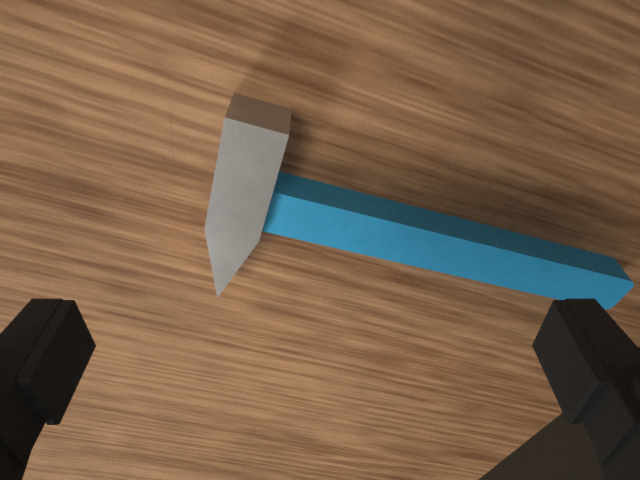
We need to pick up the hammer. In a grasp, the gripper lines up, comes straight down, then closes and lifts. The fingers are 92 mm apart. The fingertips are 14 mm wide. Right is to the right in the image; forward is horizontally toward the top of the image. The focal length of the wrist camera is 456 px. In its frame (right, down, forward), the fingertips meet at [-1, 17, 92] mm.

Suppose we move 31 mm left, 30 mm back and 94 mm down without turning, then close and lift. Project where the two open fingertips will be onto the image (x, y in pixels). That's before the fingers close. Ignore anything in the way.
[124, 192] and [352, 193]

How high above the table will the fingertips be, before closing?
31 mm

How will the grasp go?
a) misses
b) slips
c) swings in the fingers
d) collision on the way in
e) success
a

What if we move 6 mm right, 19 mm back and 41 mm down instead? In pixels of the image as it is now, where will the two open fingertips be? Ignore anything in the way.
[180, 260] and [488, 260]

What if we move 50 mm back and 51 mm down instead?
[186, 306] and [442, 306]
